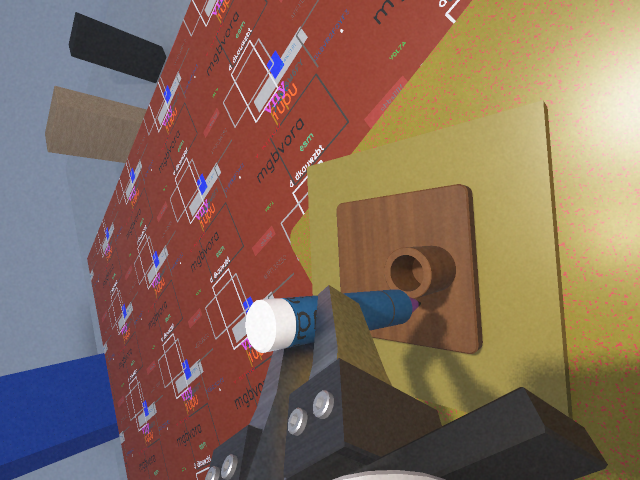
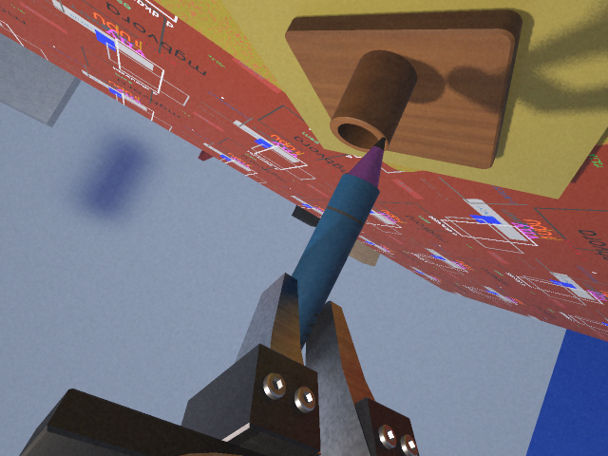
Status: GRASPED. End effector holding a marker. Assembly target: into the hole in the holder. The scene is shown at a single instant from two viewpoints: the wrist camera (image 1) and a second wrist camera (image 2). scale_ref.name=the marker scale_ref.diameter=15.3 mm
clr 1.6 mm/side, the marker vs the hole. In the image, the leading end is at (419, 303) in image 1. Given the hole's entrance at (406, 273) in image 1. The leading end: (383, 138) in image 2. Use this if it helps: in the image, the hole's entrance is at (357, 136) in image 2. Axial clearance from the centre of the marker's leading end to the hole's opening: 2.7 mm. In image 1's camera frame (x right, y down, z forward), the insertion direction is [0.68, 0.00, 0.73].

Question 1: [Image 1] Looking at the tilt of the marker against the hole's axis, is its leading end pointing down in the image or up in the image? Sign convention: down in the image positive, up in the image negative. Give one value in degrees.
+4.8

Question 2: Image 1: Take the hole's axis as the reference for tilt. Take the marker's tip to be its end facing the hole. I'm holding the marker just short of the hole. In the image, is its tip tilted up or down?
Down

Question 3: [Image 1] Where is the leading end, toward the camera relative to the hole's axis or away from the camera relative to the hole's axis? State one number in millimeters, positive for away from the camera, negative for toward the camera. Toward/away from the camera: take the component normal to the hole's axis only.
-3.6

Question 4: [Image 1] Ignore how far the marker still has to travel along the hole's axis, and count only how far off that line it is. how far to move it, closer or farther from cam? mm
farther, 3.6 mm

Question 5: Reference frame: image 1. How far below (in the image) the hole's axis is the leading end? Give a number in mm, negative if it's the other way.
+15.8

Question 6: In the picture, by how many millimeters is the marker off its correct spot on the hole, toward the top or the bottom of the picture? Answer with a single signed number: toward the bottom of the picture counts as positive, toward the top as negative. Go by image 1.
+15.8 mm

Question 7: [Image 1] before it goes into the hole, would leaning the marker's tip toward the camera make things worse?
yes

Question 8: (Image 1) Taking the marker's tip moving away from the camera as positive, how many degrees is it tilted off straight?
-2.1°

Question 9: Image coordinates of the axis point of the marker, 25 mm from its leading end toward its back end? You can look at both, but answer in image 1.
(390, 307)

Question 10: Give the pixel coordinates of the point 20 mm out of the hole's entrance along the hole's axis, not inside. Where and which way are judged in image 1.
(385, 276)

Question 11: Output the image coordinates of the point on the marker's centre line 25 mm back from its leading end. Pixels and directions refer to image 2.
(354, 197)

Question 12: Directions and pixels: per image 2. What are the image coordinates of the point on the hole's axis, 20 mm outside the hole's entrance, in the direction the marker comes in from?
(338, 178)

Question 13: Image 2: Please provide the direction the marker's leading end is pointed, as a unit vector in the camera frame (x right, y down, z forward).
[0.45, -0.89, 0.05]

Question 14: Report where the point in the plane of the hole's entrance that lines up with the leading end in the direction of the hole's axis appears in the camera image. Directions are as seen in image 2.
(386, 132)

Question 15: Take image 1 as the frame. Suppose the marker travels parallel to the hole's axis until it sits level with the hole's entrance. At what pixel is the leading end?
(422, 302)

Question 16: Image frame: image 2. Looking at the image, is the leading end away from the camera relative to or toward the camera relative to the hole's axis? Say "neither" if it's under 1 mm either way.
Toward

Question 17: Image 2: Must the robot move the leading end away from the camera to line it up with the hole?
Yes

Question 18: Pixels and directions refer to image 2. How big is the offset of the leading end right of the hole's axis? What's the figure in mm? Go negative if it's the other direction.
+9.5

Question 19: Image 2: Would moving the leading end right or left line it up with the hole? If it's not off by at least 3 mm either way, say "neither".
Left
